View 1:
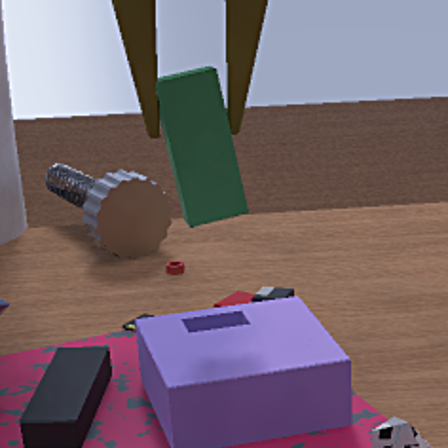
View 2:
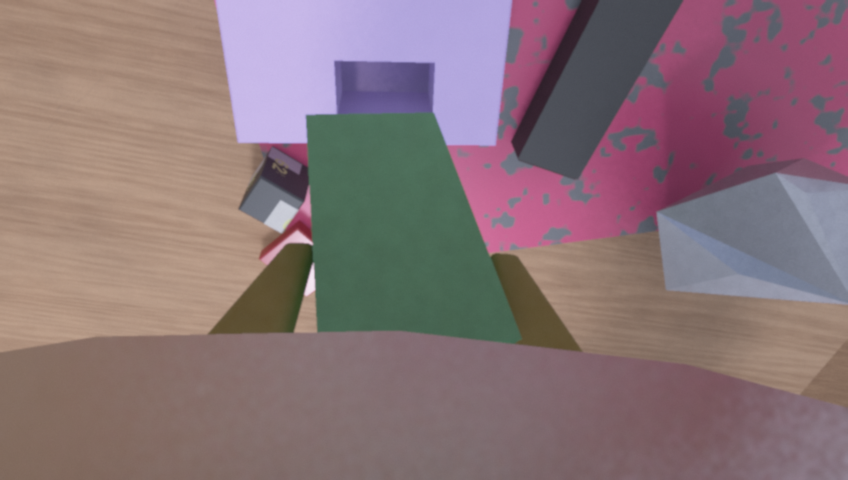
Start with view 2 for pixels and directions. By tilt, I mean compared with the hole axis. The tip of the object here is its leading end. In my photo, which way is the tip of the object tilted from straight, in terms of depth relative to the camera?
Toward the camera
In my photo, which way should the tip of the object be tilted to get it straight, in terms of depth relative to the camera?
Away from the camera
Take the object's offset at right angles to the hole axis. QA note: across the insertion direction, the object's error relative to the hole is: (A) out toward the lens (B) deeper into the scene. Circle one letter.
A
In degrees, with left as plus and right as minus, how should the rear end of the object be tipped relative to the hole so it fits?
+8°
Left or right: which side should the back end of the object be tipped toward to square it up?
Left
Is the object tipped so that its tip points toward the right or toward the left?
Its tip points toward the left.
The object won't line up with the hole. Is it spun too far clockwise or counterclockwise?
It's spun 2° too far clockwise.
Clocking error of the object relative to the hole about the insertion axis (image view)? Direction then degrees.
CW 2 deg
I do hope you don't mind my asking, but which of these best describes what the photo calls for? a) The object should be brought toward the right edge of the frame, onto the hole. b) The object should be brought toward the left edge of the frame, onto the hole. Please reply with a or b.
a
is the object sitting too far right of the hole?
no
